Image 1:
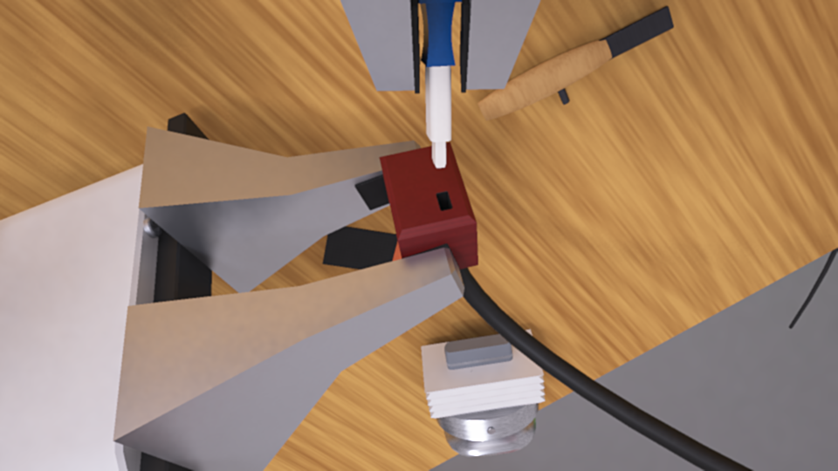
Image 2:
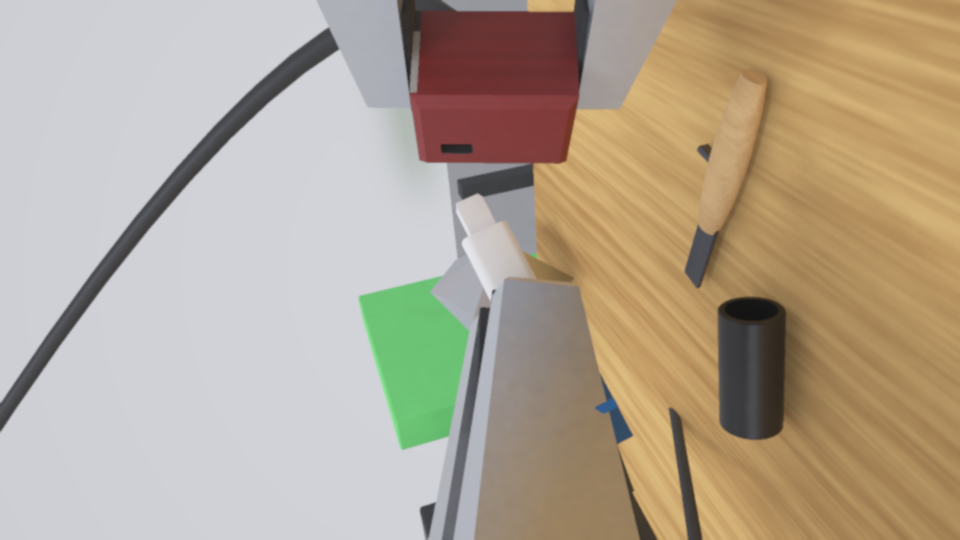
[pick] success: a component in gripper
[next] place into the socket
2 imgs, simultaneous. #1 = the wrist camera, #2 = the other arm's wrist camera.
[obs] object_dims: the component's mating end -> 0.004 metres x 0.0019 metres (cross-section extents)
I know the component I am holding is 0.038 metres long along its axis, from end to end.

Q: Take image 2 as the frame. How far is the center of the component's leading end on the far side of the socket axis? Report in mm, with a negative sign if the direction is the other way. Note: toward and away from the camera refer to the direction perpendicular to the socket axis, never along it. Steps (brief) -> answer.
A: Image 2: tip at (467, 200), socket at (456, 148)
Image 1: tip at (439, 164), socket at (444, 200)
Let g be the gap along the axis, d the offset away from image 2's camera, and s the offset to the right in image 2
s ≈ 1.7 mm
In image 2 it looks 7.0 mm out along the axis: 0.82 g + 0.57 d - 0.01 s = 7.0
In image 1 it looks -0.2 mm across the axis (right is positive): 0.99 d - 0.1 s = -0.2
Solving: g = 8.6 mm, d = 0.0 mm
Answer: 0.0
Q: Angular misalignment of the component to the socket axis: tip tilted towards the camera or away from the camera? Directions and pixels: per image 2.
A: towards
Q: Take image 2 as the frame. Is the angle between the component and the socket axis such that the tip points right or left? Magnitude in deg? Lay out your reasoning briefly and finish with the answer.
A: Tip at (467, 200)
10 mm back along its center line: (499, 262)
If it were straight, that would be at (465, 265)
The difference has a component of 33.7 px right
At about 7.42 px/mm, that's 33.7 / 7.42 = 4.5 mm
Its rear end leans asin(4.5 / 10) = 27° that way, so its tip points left
Answer: 27° left
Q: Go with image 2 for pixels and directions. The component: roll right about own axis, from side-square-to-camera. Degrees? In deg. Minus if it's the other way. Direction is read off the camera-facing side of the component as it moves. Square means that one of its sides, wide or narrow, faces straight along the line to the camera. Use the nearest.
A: 11
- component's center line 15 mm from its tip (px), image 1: (437, 82)
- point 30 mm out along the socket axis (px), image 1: (431, 77)
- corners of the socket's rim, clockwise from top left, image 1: (435, 193), (447, 191), (452, 208), (440, 210)
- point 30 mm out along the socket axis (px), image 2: (451, 347)
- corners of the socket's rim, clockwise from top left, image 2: (440, 144), (472, 144), (472, 153), (441, 153)
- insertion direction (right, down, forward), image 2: [0.01, -0.91, 0.42]
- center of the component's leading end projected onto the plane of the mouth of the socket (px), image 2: (468, 148)
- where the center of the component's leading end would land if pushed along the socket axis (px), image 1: (442, 194)
